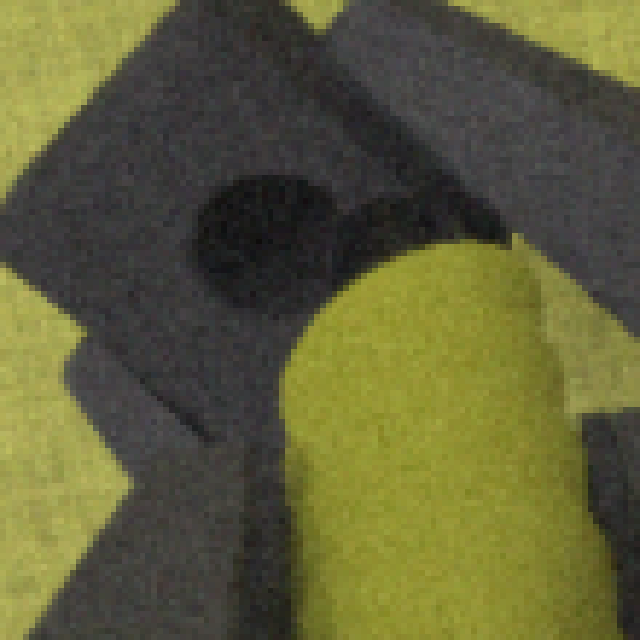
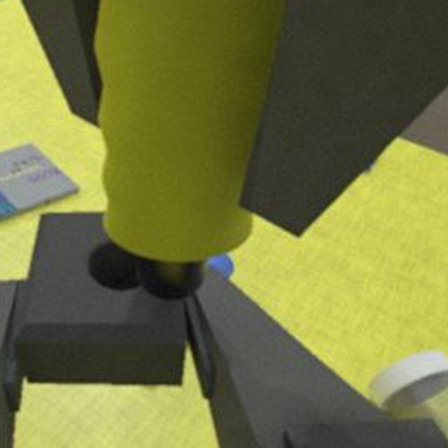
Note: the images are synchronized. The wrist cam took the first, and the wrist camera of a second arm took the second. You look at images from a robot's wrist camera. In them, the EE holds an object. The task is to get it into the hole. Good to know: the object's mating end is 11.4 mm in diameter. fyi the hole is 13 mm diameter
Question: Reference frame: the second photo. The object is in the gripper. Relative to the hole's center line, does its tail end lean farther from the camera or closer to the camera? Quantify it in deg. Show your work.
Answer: If it were straight, the object would be seen about 43° from end-on
It's seen about 35° from end-on
Its tail end leans 43 - 35 = 8° closer to the camera, so its tip points farther from the camera
So: Closer, 8°
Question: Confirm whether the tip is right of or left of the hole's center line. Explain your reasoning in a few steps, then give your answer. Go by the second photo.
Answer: Tip at (169, 273), hole at (122, 262)
Gap along the axis ≈ 3.6 mm
Pushed straight in, it lands at (168, 287)
Its miss has a component of 46.2 px right
Scale that way ≈ 5.62 px/mm
Offset = 46.2 / 5.62 = 8.2 mm
So: Right
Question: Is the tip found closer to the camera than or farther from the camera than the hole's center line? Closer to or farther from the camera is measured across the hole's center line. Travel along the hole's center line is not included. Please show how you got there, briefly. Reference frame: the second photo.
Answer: The second photo: tip at (169, 273), hole at (122, 262)
The first photo: tip at (396, 257), hole at (273, 251)
Let g be the gap along the axis, d the offset away from the second photo's camera, and s the offset to the right in the second photo
s ≈ 8.2 mm
In the second photo it looks -2.2 mm out along the axis: 0.7 g + 0.72 d - 0.05 s = -2.2
In the first photo it looks -2.2 mm out along the axis: 0.47 g - 0.41 d - 0.78 s = -2.2
Solving: g = 3.7 mm, d = -6.0 mm
So: Closer
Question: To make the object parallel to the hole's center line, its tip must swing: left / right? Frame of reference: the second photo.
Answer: Right
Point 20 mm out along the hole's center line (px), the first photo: (234, 382)
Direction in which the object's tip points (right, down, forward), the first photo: [-0.04, -0.57, 0.82]
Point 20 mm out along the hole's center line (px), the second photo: (117, 172)
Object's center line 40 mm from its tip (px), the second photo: (201, 48)
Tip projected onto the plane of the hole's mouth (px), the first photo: (400, 236)
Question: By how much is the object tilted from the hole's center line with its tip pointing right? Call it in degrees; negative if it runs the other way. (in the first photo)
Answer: -8
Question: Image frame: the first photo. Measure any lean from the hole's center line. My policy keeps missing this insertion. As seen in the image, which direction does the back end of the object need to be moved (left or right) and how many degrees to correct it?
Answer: Left, 8 degrees
